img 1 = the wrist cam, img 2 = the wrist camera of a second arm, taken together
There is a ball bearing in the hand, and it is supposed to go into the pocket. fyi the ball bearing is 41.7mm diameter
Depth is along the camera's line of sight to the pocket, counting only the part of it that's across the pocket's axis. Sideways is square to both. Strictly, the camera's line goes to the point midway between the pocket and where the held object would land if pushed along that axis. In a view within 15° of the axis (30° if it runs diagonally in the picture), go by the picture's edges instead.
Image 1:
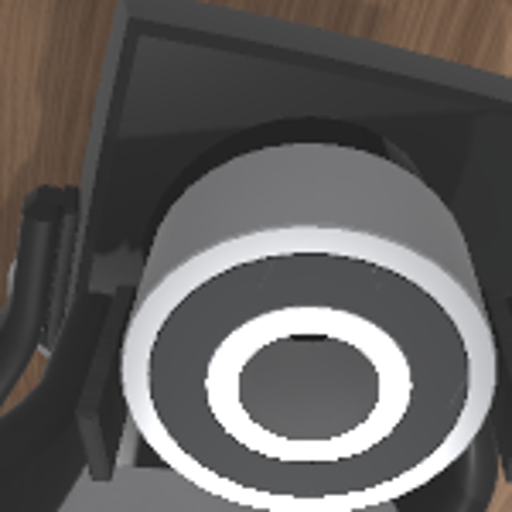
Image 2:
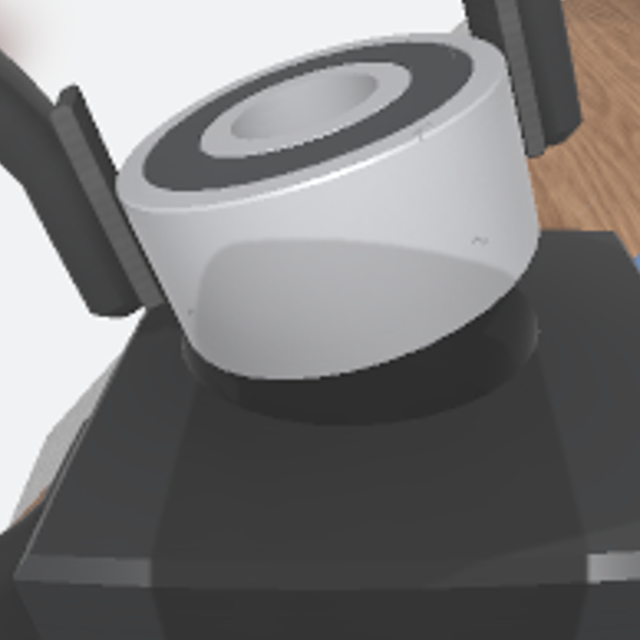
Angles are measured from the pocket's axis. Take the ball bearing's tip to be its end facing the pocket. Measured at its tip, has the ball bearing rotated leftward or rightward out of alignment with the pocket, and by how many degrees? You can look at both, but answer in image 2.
Rightward, 14°

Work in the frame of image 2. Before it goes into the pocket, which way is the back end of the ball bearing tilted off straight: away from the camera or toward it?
The back end is tilted 5° toward the camera.

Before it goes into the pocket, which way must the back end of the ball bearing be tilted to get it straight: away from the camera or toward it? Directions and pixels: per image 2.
The back end must be tilted 5° away from the camera.
